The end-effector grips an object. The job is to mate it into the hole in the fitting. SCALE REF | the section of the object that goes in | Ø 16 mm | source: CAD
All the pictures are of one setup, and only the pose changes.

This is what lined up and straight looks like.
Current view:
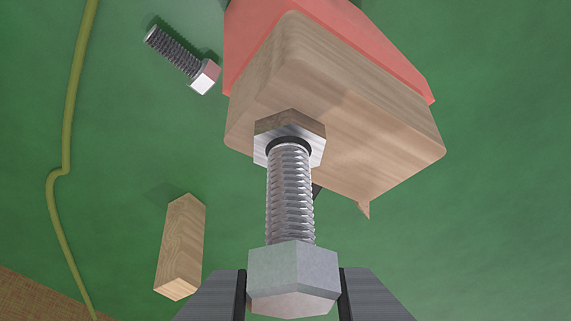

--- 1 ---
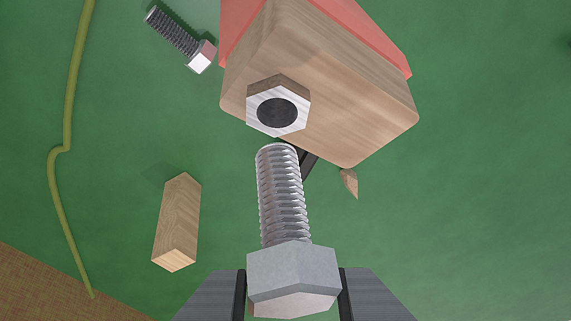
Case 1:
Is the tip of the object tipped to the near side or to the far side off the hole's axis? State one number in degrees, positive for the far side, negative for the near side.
0
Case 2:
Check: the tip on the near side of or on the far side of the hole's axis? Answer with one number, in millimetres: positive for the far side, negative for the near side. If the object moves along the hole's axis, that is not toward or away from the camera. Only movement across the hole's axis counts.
-2
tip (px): (276, 155)
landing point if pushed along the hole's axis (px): (276, 109)
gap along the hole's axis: 25 mm
